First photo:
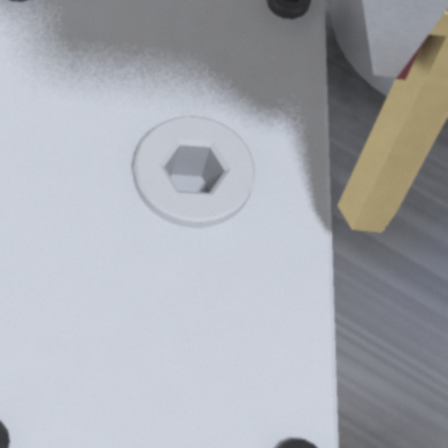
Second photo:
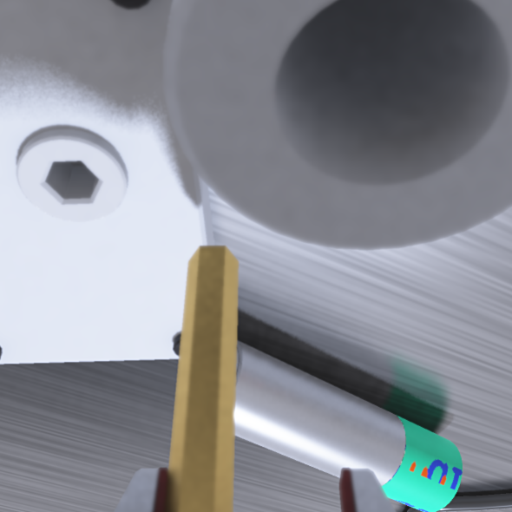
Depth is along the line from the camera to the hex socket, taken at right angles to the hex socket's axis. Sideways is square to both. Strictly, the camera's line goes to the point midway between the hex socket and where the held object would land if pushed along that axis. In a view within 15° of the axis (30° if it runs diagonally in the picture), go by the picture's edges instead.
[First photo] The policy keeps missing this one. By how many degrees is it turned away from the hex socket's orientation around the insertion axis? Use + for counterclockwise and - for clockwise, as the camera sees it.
-3°
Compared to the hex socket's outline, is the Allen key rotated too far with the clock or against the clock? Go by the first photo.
with
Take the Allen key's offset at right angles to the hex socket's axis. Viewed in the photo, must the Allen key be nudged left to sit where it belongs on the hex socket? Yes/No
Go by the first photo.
Yes
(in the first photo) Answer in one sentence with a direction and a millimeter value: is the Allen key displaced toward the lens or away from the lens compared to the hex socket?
It is displaced 2.1 mm toward the lens.
